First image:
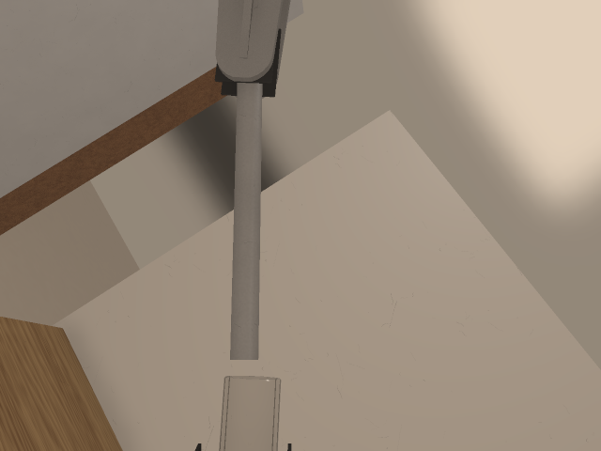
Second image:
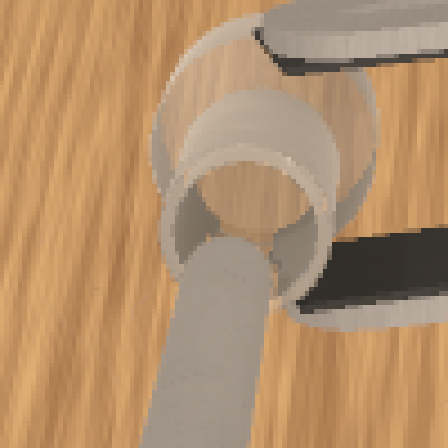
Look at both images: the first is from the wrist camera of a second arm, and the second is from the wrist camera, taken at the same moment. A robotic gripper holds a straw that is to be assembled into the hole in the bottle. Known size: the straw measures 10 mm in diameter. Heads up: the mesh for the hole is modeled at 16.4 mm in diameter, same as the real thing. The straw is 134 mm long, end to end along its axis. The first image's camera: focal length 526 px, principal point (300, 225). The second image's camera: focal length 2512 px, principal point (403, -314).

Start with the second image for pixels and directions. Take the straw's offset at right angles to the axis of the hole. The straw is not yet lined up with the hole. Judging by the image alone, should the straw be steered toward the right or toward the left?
Toward the right
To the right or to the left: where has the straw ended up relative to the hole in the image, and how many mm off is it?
To the left, 0.8 mm
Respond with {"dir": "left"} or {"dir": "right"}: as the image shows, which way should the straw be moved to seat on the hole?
{"dir": "right"}
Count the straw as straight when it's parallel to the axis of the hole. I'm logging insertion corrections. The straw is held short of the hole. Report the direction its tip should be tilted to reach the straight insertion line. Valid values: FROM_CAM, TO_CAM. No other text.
FROM_CAM
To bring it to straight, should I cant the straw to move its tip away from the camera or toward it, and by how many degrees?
Tip away from the camera, 3°
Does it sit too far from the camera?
Yes.
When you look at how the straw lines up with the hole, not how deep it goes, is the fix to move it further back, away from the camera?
No
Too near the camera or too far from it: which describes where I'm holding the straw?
Too far from it.
